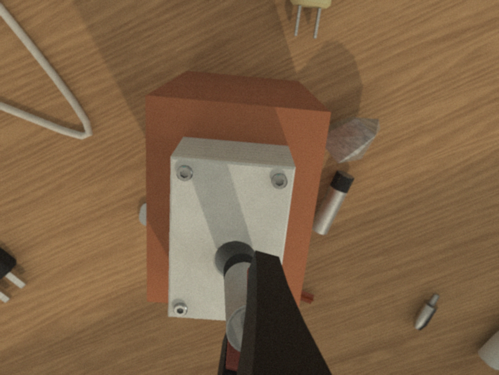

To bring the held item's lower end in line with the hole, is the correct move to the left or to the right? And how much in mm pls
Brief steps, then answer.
Tip at (241, 270), hole at (235, 260)
Gap along the axis ≈ 5.3 mm
Pushed straight in, it lands at (241, 263)
Its miss has a component of 6.4 px to the right
Scale that way ≈ 2.46 px/mm
Offset = 6.4 / 2.46 = 2.6 mm
Answer: 2.6 mm left
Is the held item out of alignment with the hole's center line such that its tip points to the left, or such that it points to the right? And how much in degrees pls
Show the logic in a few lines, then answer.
Tip at (241, 270)
20 mm back along its center line: (245, 289)
If it were straight, that would be at (240, 303)
The difference has a component of 3.9 px to the right
At about 2.9 px/mm, that's 3.9 / 2.9 = 1.3 mm
Its rear end leans asin(1.3 / 20) = 4° that way, so its tip points to the left
Answer: 4° left
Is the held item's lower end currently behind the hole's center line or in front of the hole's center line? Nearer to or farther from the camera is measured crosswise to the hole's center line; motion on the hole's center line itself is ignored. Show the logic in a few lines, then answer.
Tip at (241, 270), hole at (235, 260)
Gap along the axis ≈ 5.3 mm
Pushed straight in, it lands at (241, 263)
Its miss has a component of 2.6 px away from the viewer
Scale that way ≈ 2.13 px/mm
Offset = 2.6 / 2.13 = 1.2 mm
Answer: behind
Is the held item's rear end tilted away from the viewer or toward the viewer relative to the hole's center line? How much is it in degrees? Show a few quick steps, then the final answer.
If it were straight, the held item would be seen about 33° from end-on
It's seen about 18° from end-on
Its rear end leans 33 - 18 = 15° toward the viewer, so its tip points away from the viewer
Answer: 15° toward
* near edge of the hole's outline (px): (236, 241)
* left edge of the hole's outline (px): (214, 259)
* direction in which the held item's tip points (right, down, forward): [-0.08, -0.11, 0.99]
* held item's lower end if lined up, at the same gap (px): (235, 267)
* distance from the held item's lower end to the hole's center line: 2.9 mm
